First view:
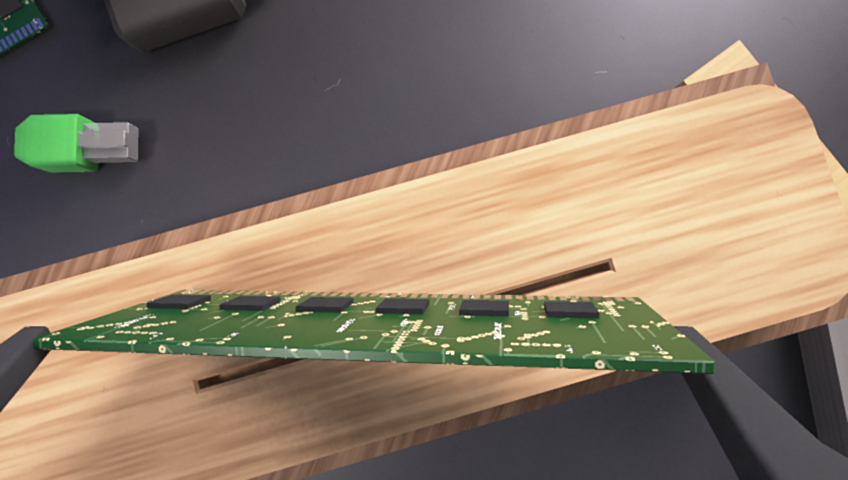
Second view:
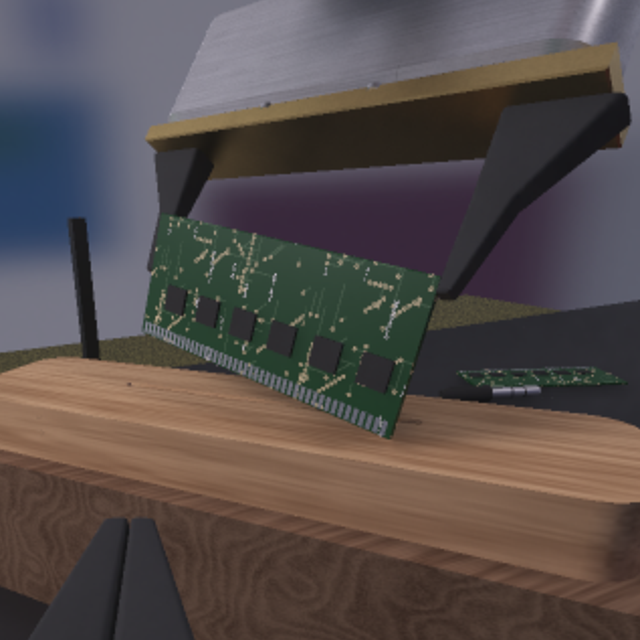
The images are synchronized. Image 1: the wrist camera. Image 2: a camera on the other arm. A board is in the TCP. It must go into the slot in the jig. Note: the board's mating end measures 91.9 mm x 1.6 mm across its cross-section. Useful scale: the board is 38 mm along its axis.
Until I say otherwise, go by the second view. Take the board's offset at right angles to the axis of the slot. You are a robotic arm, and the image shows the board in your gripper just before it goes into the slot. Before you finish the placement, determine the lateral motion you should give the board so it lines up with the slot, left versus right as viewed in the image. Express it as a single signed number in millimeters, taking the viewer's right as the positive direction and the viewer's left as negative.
+2.9 mm
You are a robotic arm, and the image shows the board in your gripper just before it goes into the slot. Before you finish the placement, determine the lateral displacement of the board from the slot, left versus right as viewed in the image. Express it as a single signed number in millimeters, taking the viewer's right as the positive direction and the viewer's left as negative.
-2.9 mm
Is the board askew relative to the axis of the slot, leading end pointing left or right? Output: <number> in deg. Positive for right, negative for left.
-14
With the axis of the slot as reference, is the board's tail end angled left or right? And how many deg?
Right, 14°
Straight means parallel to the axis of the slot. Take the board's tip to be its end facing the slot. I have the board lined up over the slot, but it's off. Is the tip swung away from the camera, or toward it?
Toward the camera.
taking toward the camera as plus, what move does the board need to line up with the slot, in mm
-5.8 mm
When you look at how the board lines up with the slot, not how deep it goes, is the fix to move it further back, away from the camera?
Yes
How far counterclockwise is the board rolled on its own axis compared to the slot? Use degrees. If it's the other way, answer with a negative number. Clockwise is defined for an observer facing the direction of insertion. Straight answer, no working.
-16
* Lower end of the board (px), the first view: (396, 296)
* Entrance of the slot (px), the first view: (406, 325)
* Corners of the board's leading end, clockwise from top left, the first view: (193, 289), (625, 296), (625, 305), (193, 297)
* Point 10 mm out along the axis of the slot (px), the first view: (404, 329)
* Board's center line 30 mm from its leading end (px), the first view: (355, 338)
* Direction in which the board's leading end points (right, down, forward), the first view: [0.15, -0.10, 0.98]
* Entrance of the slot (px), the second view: (256, 400)
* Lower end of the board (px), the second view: (245, 376)
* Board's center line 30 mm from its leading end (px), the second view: (270, 268)
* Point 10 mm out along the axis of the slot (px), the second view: (255, 367)
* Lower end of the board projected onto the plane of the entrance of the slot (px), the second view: (246, 407)
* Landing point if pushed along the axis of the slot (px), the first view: (398, 296)
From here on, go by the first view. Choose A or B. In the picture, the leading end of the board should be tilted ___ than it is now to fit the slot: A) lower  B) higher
A
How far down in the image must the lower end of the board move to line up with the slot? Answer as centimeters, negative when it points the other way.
0.62
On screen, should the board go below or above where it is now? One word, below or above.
below
